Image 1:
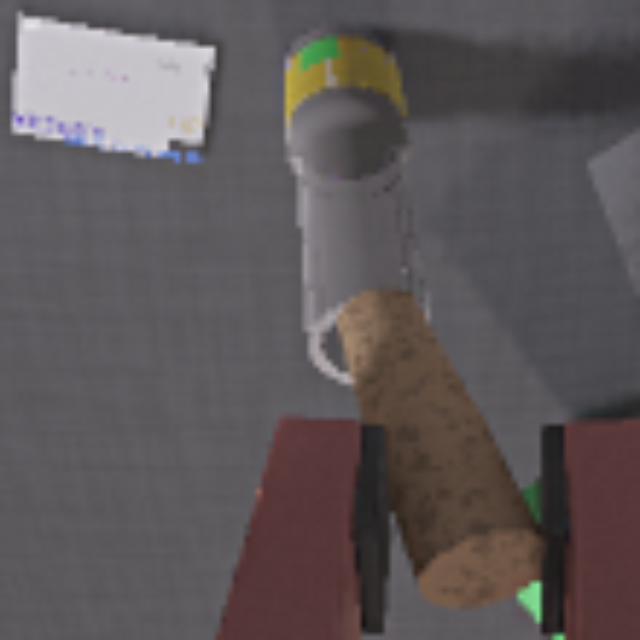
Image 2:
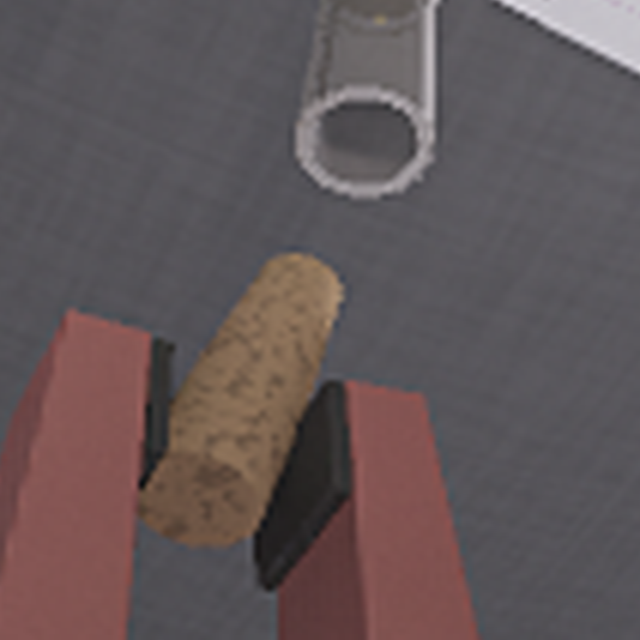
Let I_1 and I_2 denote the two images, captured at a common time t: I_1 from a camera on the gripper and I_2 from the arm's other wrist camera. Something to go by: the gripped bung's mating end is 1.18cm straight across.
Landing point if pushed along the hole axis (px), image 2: (308, 233)
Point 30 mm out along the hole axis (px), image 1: (393, 519)
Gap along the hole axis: 10.9 mm
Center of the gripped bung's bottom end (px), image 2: (299, 287)
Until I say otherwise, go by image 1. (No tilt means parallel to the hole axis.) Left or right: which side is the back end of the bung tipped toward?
Right
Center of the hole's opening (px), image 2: (364, 142)
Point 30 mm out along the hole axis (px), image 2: (346, 302)
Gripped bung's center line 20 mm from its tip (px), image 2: (249, 387)
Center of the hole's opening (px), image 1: (371, 344)
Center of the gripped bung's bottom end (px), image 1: (378, 316)
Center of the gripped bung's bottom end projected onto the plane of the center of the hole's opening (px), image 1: (371, 258)
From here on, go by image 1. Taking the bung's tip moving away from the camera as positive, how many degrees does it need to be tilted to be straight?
2°
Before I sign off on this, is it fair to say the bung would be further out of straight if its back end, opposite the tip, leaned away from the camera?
Yes
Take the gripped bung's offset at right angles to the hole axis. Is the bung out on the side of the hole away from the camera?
No
